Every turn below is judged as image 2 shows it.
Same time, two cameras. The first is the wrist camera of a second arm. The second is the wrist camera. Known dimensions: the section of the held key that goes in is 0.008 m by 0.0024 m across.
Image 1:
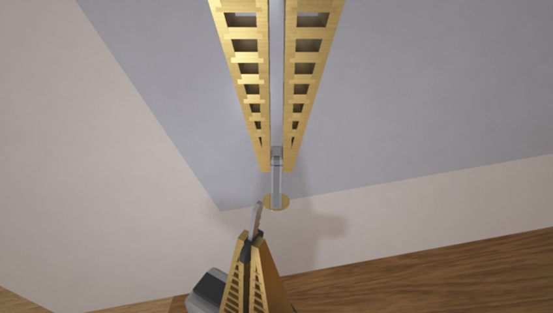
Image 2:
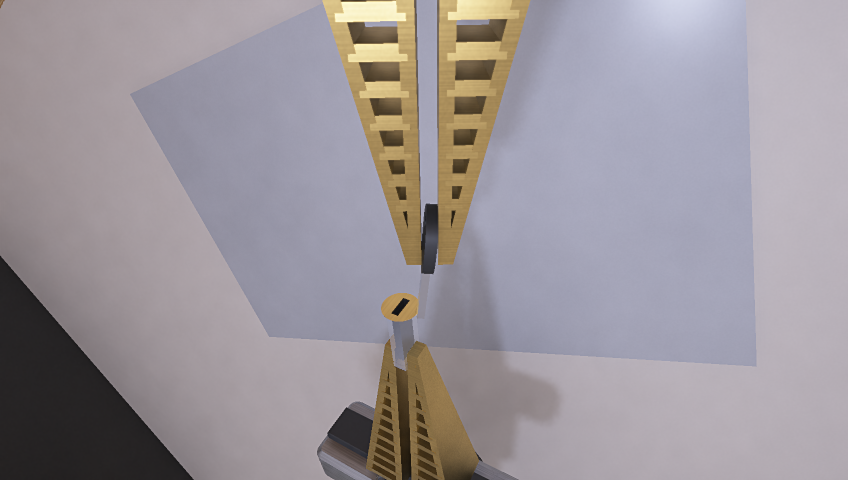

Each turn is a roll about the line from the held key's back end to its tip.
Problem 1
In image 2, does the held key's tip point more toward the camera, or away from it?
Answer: Away
